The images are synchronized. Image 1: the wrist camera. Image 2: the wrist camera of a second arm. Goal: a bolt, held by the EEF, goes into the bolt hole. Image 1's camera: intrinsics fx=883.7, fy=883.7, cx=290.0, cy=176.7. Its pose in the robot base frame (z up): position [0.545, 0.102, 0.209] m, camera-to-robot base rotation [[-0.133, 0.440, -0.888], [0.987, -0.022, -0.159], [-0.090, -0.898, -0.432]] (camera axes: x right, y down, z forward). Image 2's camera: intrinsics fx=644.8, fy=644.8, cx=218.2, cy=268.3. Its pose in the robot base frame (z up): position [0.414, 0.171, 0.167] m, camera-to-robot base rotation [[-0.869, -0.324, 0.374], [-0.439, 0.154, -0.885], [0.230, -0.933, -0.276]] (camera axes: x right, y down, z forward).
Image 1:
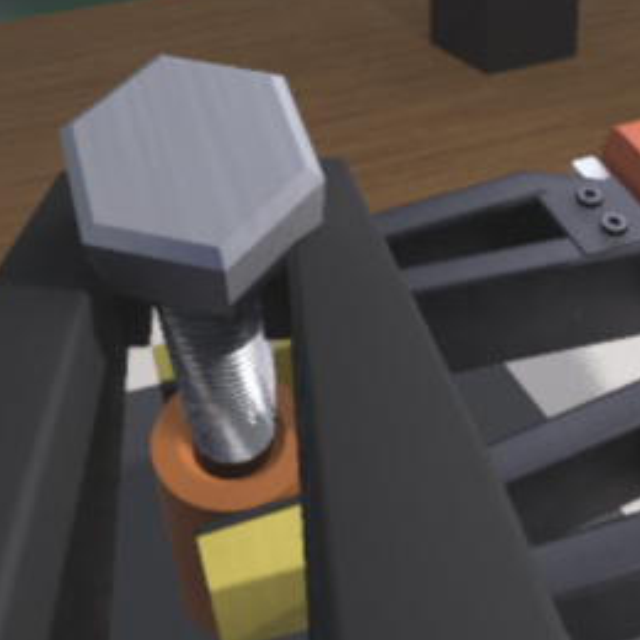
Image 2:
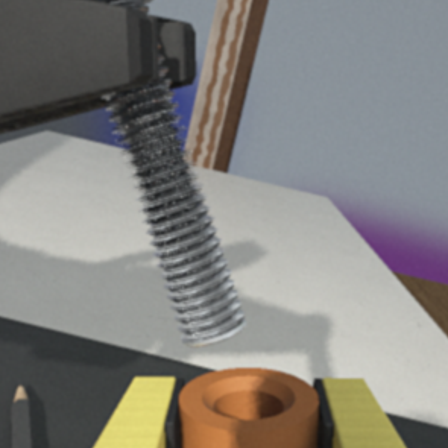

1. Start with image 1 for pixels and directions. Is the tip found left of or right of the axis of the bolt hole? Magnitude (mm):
0.4 mm right
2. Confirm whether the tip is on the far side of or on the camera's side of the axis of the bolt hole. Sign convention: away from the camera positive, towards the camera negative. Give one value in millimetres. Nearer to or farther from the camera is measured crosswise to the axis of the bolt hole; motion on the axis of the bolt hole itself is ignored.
-5.7
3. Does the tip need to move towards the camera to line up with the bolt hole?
No
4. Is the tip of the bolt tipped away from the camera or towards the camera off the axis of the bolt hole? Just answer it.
Away
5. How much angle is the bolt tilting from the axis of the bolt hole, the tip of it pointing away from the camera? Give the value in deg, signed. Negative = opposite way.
17
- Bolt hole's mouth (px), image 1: (231, 436)
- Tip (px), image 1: (233, 421)
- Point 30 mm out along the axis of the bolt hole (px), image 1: (218, 301)
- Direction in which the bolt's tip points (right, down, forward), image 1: [0.00, 0.56, 0.83]
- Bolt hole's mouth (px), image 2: (248, 396)
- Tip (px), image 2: (215, 333)
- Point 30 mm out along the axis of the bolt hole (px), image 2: (247, 229)
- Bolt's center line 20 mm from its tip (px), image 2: (179, 223)
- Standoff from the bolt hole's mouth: 11.6 mm
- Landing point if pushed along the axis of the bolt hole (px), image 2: (216, 394)
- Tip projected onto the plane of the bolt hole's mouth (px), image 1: (237, 469)
